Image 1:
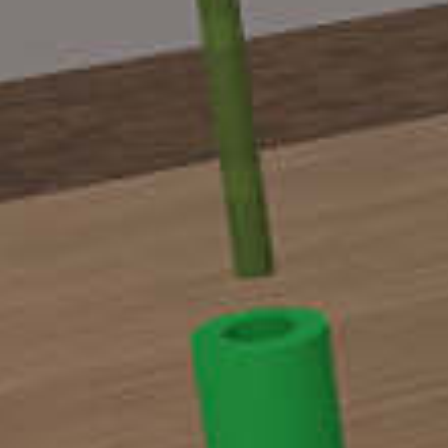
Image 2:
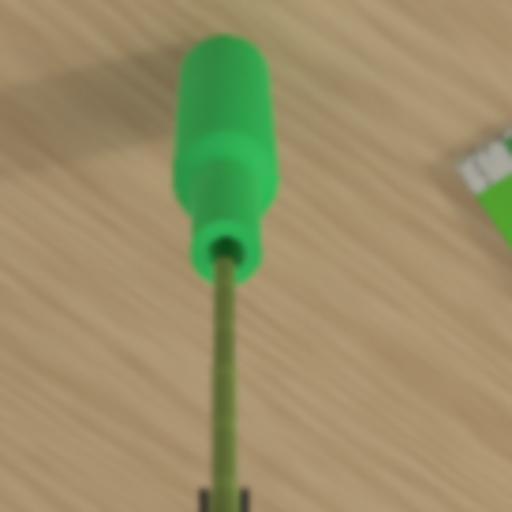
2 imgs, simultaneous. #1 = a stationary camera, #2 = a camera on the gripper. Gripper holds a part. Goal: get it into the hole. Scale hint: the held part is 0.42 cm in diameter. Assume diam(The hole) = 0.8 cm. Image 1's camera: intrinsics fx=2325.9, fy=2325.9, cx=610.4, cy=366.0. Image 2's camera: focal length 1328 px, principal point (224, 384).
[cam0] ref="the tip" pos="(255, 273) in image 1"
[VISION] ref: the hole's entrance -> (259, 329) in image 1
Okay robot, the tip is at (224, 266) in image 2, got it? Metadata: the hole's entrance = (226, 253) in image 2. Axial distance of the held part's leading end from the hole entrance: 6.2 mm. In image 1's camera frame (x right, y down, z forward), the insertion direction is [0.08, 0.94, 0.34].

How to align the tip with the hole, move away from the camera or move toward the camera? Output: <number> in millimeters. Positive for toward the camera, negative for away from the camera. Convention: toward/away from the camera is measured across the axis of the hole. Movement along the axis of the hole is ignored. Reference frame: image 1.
0
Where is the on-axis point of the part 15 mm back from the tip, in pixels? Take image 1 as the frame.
(236, 135)
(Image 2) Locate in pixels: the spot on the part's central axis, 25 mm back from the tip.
(224, 330)
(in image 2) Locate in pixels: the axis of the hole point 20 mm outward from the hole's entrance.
(226, 301)
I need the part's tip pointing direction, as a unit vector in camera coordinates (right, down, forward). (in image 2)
[0.00, -0.53, 0.85]
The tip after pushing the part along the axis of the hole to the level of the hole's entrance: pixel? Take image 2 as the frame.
(224, 252)
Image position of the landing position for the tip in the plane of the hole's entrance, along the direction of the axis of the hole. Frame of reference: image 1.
(262, 328)
